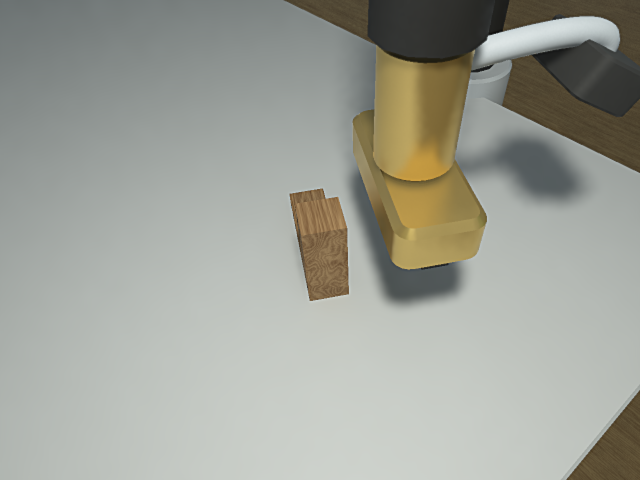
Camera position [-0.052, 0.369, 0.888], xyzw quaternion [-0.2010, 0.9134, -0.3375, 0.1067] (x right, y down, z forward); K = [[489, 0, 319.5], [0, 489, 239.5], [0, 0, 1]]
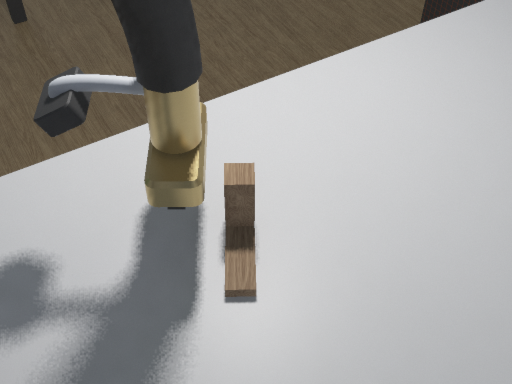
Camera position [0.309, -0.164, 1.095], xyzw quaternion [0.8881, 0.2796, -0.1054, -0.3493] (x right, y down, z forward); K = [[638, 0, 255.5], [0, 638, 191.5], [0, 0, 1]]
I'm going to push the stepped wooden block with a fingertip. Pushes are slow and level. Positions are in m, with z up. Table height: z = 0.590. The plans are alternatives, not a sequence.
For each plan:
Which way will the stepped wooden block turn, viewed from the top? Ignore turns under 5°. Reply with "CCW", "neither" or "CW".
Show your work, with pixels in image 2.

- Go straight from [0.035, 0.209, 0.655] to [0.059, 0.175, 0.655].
Center of mass: [239, 216]
Path: [240, 151] to [239, 180]
The line of the push goes through the center of mass.
That leaves almost no lever to turn it.
Answer: neither

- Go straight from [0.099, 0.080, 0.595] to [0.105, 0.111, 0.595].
Center of mass: [239, 216]
Path: [215, 306] to [240, 285]
Looking along the push, its line passes 0.048 m right of the center of mass.
Pushing on the right turns it counterclockwise.
Answer: CCW
